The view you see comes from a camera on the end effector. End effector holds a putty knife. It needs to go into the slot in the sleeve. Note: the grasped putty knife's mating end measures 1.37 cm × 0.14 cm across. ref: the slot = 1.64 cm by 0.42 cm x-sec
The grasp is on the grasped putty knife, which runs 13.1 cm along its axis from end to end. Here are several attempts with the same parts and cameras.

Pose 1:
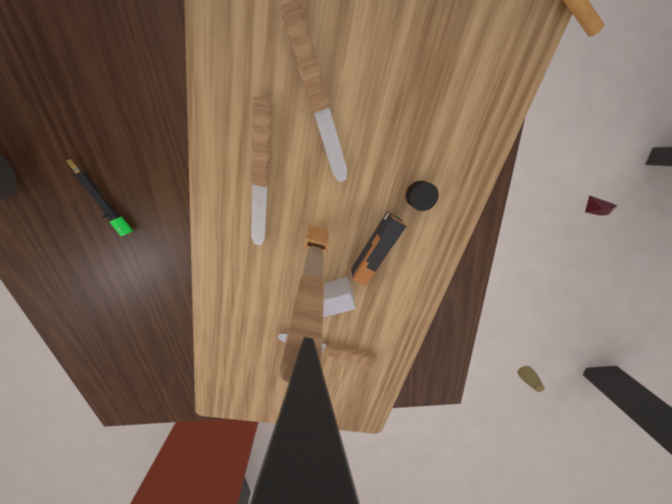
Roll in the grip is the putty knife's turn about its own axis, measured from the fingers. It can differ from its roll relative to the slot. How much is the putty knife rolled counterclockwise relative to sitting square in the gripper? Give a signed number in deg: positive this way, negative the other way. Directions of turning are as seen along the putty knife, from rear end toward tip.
0

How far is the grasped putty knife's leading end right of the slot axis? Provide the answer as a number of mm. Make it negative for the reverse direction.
0

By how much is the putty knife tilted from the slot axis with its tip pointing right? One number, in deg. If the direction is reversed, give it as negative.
0

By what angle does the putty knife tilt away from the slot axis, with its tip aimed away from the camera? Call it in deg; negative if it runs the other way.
0
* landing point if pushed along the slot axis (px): (316, 245)

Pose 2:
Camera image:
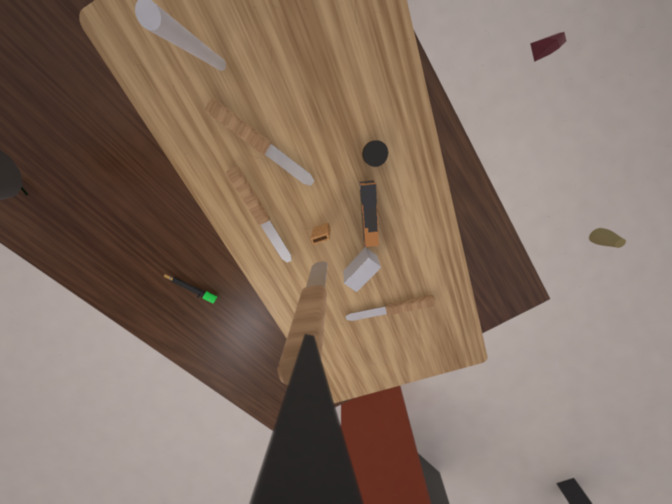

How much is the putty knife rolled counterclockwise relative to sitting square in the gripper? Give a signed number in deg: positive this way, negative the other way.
26

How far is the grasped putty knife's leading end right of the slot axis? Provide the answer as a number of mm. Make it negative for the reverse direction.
4

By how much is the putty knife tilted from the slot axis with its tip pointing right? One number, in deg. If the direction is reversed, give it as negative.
1

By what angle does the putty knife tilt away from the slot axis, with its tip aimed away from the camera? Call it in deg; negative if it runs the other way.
7
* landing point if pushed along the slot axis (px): (323, 238)

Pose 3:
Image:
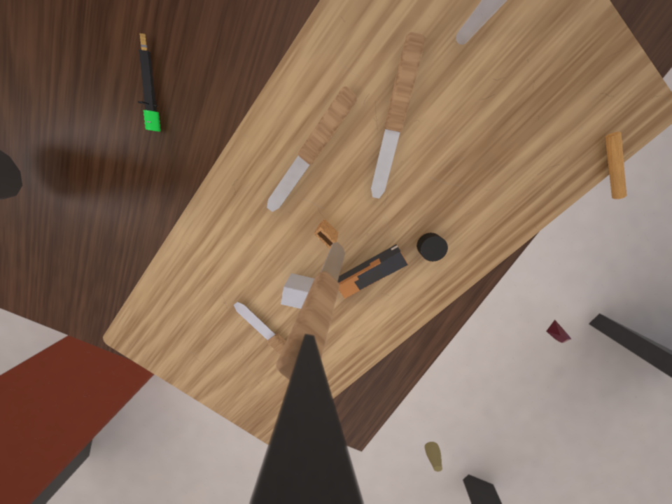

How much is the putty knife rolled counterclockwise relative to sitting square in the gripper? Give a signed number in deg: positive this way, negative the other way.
-29

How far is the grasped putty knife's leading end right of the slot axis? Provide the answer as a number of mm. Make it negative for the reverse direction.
14

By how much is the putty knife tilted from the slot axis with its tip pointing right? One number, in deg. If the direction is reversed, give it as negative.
4

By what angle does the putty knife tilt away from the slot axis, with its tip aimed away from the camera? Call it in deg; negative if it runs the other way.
-7
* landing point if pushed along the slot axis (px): (340, 242)

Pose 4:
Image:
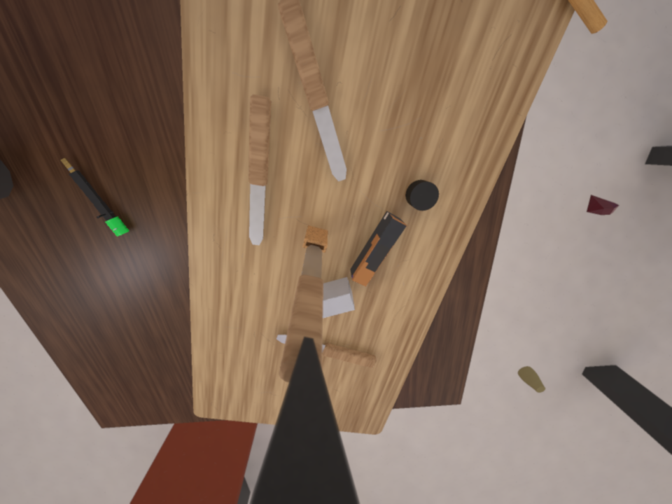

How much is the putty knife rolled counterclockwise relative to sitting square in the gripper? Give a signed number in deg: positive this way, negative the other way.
0

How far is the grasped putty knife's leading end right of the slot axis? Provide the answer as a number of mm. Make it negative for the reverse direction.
0

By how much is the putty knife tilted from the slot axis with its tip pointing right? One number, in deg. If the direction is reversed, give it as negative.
0

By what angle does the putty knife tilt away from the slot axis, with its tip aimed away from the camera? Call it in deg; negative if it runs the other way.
0
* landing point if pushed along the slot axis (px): (314, 245)

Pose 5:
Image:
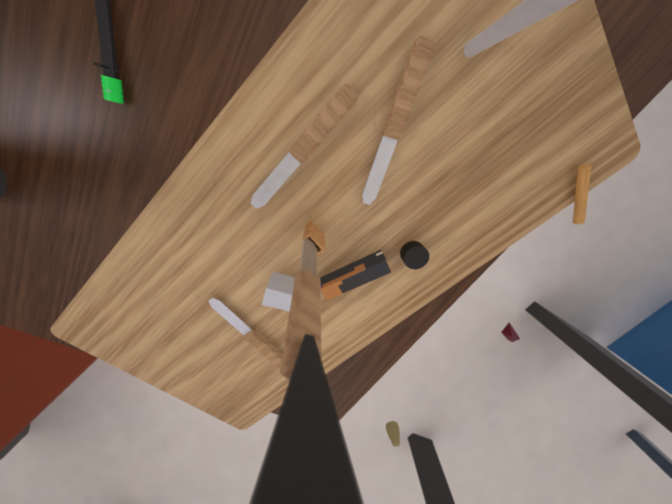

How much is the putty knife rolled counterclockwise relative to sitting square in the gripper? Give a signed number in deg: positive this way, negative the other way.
-28

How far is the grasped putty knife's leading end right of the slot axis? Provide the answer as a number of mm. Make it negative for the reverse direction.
-3

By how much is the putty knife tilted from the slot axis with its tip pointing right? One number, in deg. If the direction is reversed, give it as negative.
-1

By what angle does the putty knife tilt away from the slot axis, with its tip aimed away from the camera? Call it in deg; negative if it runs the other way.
-1
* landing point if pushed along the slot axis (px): (310, 240)

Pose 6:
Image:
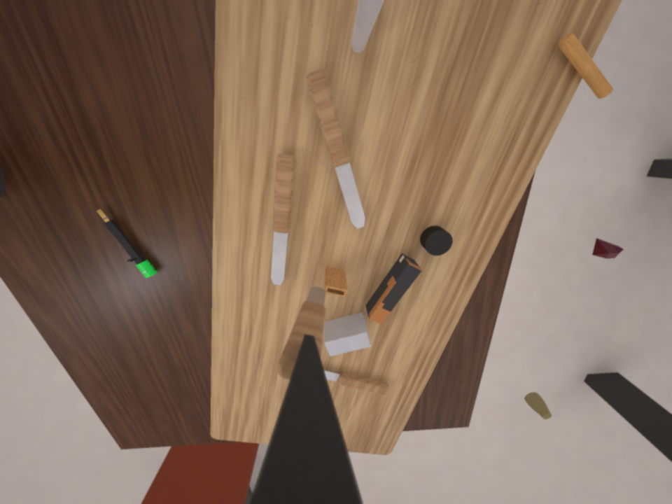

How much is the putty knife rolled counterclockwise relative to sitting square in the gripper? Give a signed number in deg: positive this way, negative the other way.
1

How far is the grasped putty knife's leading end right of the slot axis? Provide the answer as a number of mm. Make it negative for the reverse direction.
-16

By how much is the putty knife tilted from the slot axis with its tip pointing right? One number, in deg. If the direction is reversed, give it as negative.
1

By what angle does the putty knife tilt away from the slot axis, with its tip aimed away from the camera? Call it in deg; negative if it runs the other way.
18
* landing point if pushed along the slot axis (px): (318, 287)

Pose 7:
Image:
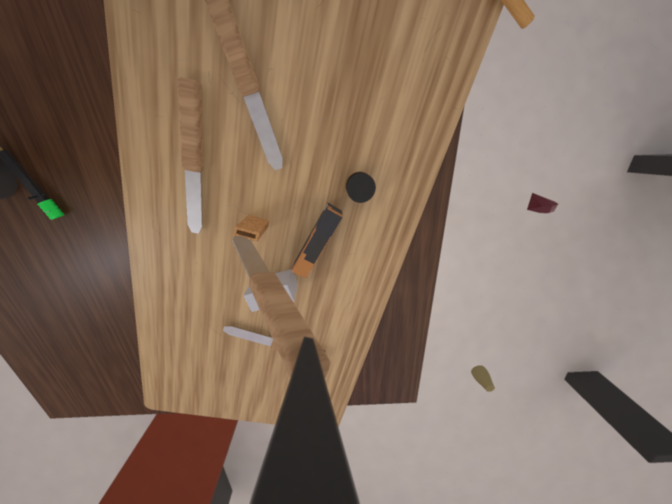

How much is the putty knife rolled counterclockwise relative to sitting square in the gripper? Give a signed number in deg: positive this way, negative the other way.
-2

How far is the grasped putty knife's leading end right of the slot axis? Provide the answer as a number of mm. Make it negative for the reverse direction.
2

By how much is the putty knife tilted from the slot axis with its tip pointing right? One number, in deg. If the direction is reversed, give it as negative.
-29

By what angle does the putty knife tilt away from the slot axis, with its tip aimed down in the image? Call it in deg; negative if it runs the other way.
-8
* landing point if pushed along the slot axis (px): (247, 228)

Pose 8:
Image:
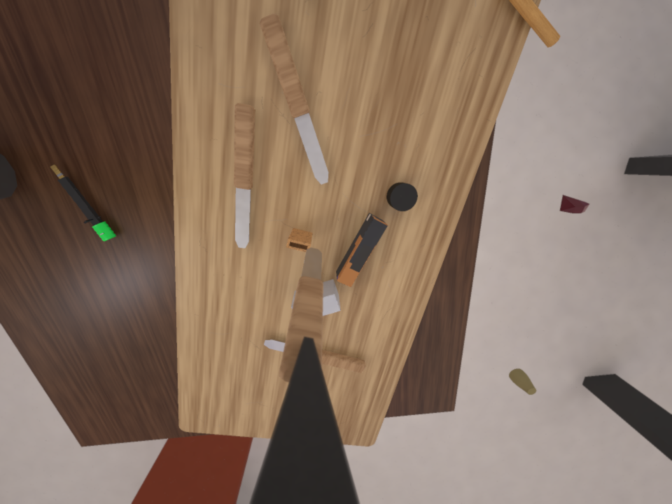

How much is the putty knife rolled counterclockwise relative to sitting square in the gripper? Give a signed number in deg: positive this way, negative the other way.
0

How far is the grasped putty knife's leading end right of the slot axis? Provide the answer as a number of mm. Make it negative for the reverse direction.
14

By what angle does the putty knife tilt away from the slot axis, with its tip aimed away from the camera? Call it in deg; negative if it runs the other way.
-3
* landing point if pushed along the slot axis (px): (314, 246)
